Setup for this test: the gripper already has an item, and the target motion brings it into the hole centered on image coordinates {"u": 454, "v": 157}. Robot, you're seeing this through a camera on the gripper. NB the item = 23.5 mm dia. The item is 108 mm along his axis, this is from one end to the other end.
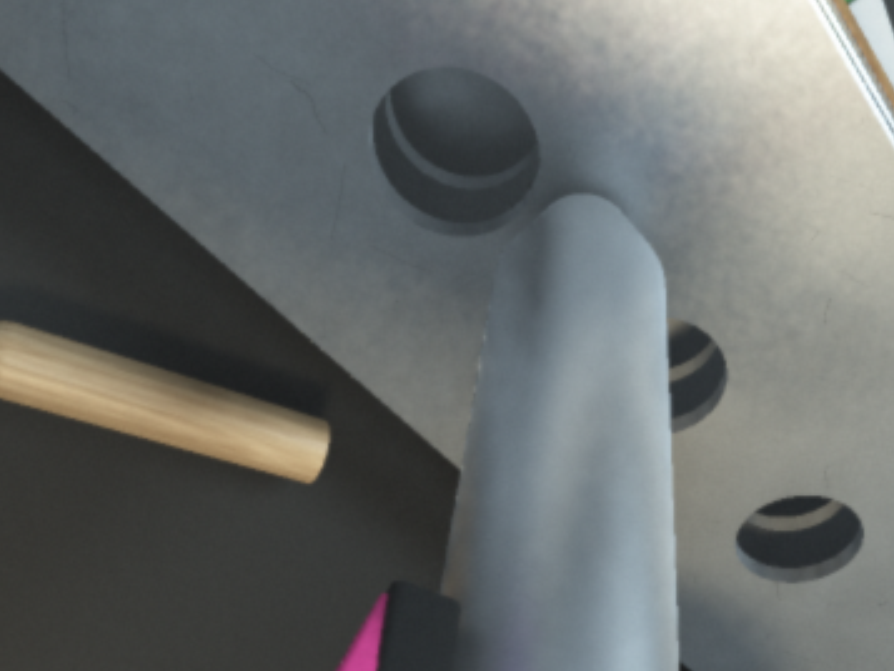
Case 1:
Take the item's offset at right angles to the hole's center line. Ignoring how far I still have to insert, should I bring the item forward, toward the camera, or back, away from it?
I should bring it forward.
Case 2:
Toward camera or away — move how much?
7.9 mm toward the camera.
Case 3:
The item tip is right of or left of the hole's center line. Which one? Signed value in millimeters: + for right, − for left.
+19.8
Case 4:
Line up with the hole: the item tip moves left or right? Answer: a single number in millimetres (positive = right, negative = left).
-19.8
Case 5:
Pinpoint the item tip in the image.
[582, 239]
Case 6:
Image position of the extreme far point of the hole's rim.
[446, 235]
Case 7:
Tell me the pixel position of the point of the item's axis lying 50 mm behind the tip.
[567, 469]
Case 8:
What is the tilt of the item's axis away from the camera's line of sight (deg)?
29 deg
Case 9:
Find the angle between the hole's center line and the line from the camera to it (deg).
27 deg
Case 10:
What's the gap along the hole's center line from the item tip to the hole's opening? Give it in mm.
1.3 mm
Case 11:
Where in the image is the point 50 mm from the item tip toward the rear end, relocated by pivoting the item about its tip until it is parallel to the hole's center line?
[567, 469]
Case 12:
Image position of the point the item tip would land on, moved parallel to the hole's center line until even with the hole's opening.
[582, 234]
